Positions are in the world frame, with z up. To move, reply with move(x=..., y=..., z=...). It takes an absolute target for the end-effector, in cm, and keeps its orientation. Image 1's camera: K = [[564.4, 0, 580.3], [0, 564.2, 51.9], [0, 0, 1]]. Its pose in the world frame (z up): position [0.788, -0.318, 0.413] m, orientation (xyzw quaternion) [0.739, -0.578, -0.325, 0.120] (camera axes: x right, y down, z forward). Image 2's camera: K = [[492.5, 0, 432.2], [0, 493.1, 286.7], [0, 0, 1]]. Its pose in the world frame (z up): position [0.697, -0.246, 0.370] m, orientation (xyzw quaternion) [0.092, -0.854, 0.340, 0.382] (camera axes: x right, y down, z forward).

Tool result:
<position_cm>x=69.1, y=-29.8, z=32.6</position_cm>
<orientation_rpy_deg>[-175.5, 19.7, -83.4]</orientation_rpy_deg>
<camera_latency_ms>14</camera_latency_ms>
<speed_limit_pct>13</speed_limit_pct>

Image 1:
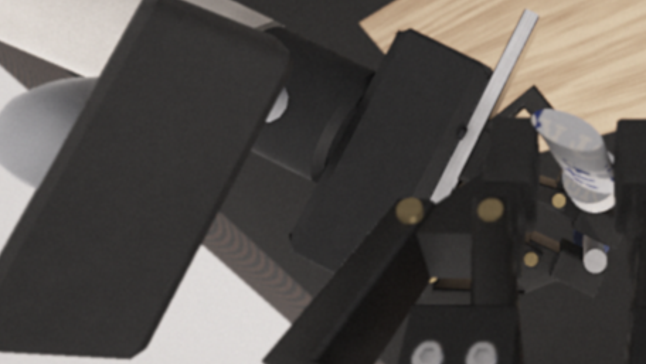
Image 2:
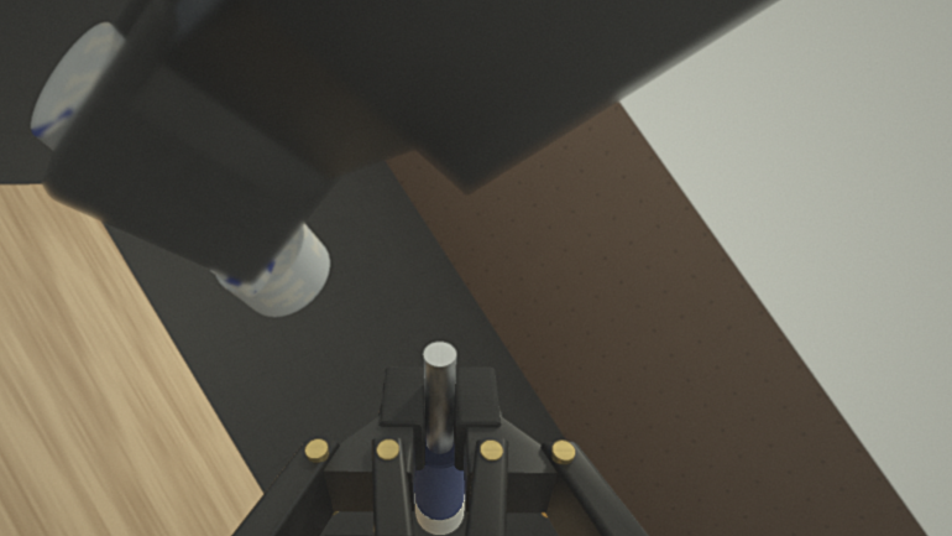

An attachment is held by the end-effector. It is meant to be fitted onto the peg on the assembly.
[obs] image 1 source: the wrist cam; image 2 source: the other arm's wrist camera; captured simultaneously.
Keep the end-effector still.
move(x=69.1, y=-29.8, z=32.6)

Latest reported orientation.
[-175.5, 19.7, -83.4]
